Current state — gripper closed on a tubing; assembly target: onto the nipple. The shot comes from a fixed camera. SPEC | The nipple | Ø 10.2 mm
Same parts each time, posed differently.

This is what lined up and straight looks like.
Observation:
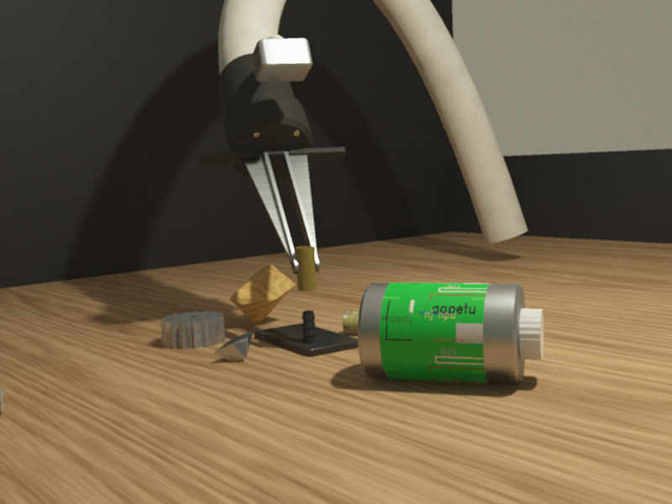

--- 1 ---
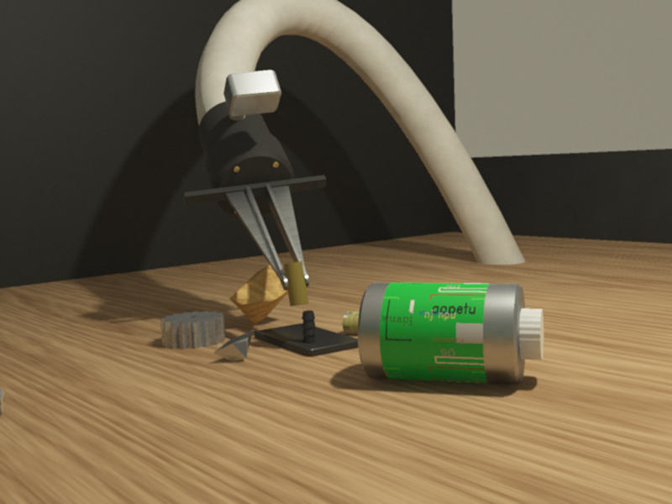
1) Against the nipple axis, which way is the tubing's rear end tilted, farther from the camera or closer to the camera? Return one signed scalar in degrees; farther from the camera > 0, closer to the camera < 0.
+8
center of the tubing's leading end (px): (299, 304)
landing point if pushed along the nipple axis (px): (299, 311)

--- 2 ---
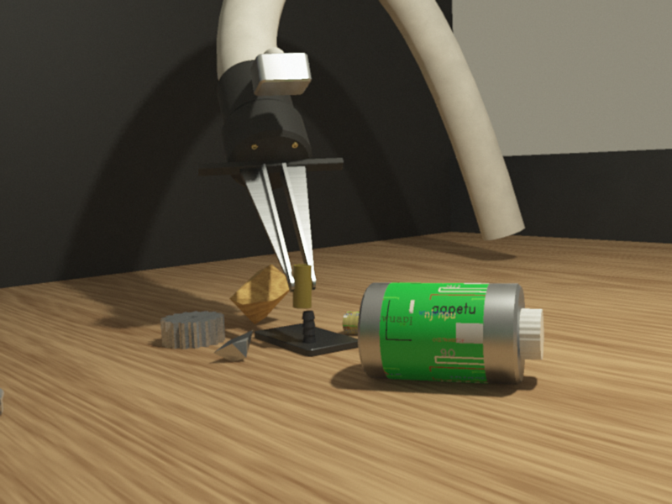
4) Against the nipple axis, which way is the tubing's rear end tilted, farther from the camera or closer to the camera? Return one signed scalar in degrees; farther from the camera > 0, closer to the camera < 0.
+1
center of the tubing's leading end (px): (302, 307)
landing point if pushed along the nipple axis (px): (302, 311)

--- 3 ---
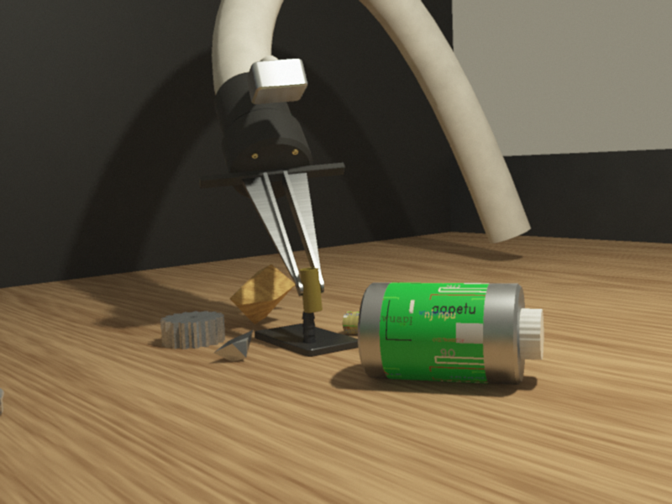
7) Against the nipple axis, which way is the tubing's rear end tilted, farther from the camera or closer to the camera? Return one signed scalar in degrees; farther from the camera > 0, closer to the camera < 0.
-1
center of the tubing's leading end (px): (313, 310)
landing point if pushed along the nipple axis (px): (313, 311)

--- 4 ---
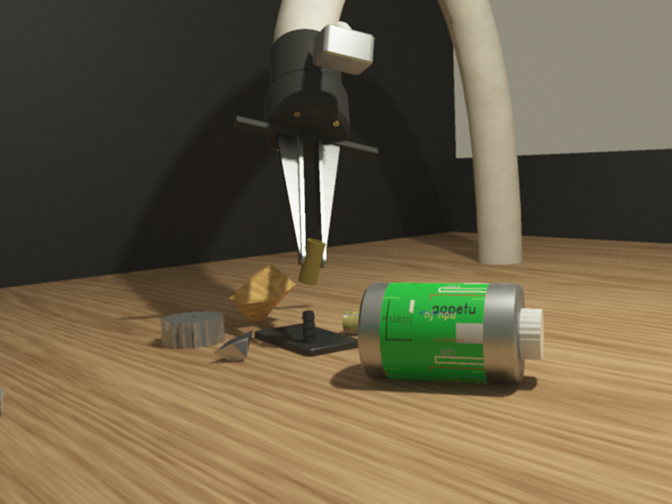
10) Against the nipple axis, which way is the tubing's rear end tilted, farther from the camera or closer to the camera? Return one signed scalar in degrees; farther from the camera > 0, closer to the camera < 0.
-4
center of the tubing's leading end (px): (307, 282)
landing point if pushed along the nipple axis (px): (308, 311)

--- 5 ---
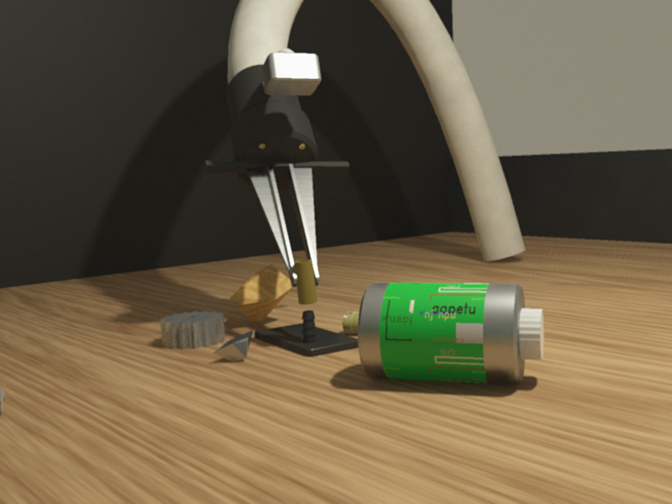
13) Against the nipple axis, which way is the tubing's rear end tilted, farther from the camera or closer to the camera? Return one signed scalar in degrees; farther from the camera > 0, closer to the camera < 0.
0
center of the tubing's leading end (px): (308, 302)
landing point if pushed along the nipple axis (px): (308, 310)

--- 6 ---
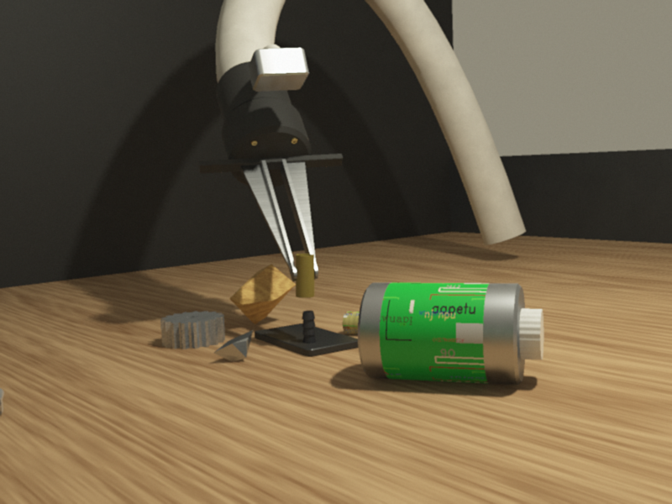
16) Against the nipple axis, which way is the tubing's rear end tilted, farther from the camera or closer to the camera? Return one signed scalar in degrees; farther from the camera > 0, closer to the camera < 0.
+1
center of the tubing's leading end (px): (305, 296)
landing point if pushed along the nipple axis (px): (305, 310)

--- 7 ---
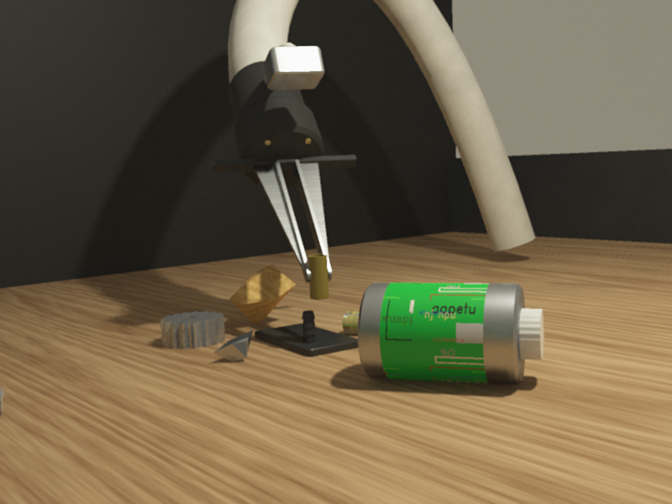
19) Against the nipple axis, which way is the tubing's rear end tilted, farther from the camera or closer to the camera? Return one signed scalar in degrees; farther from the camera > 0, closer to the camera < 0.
-2
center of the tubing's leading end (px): (319, 297)
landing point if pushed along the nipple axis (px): (320, 311)
